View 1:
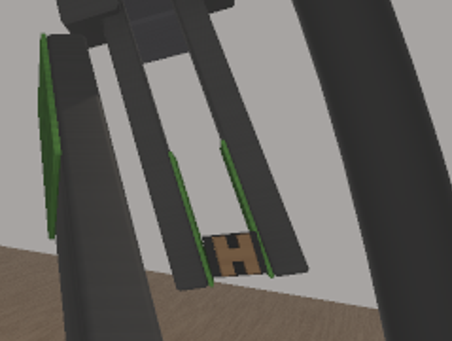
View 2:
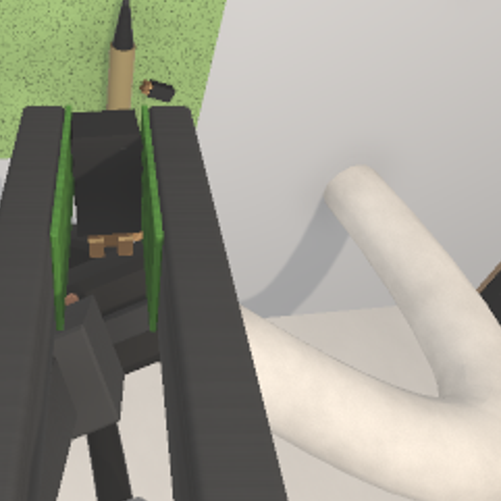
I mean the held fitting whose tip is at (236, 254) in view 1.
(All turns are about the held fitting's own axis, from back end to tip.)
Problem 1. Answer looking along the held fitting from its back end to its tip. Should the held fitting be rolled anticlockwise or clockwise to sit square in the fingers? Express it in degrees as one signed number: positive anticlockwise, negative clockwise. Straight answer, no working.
-4.0
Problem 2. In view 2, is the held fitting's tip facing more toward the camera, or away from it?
away
